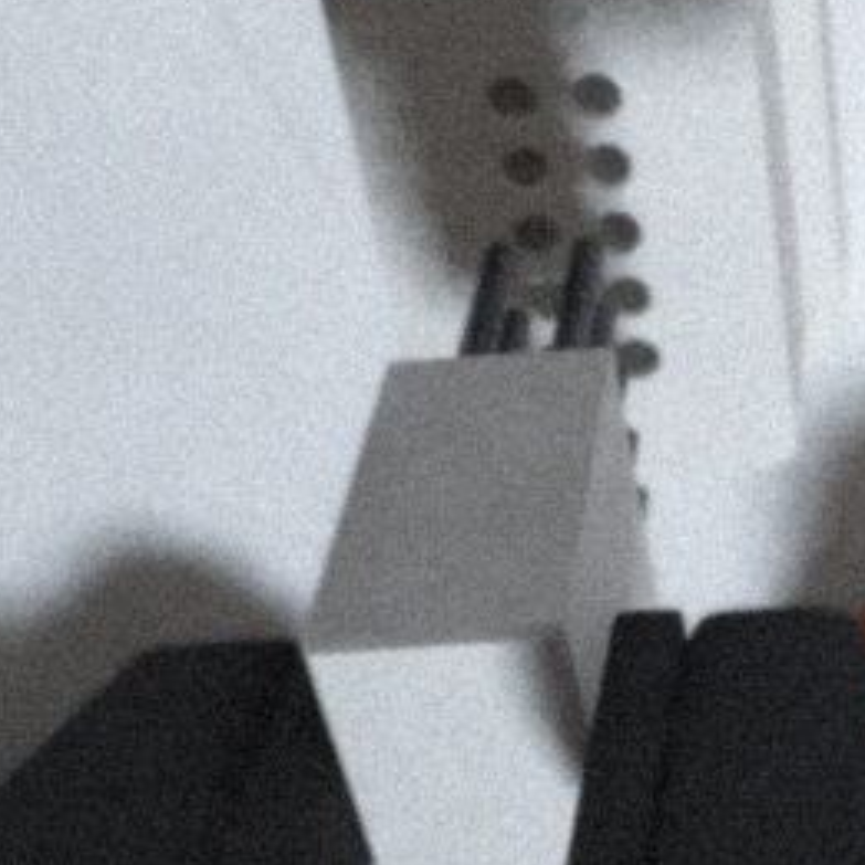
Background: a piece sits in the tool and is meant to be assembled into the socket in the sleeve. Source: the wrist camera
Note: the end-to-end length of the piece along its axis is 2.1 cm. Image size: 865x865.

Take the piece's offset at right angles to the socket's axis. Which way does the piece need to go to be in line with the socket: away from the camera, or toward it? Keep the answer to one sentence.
It needs to go toward the camera.
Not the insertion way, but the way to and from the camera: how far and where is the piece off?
4 mm too far from the camera
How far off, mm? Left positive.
-1 mm
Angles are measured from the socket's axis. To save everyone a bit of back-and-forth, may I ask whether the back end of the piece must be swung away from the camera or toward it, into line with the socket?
Toward
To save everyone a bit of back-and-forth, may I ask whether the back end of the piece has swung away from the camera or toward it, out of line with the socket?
Away
